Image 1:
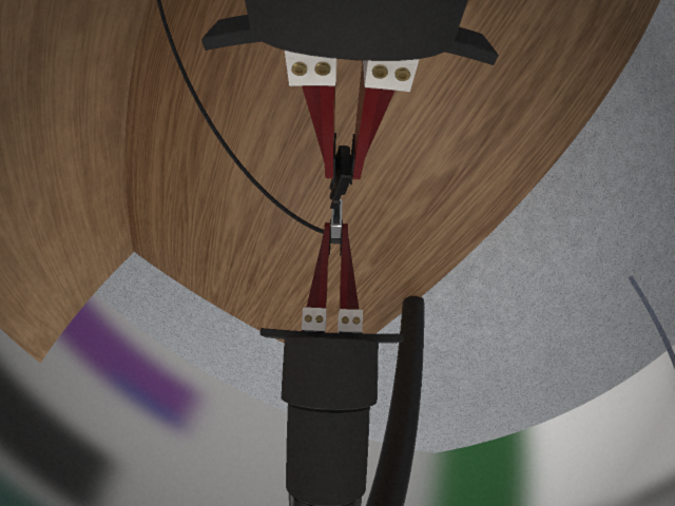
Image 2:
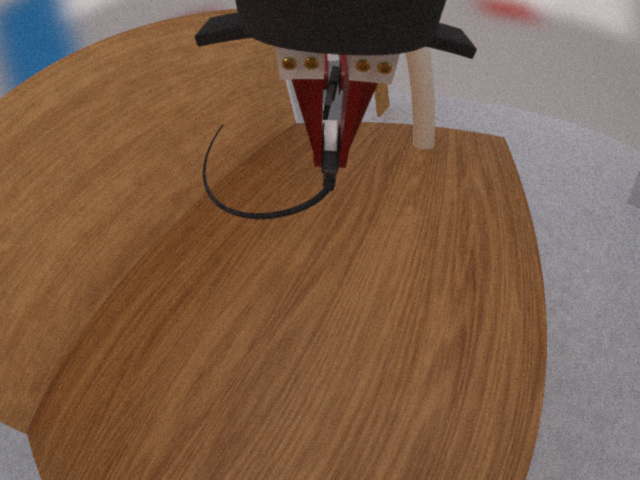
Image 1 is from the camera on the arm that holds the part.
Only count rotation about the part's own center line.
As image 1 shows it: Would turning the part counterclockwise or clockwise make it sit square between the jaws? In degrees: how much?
4 degrees clockwise
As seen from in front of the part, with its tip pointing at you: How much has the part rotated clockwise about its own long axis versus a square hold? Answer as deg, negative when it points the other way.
4
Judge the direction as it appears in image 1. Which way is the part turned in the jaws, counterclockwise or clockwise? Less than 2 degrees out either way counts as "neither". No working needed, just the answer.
counterclockwise
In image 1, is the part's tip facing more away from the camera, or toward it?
away
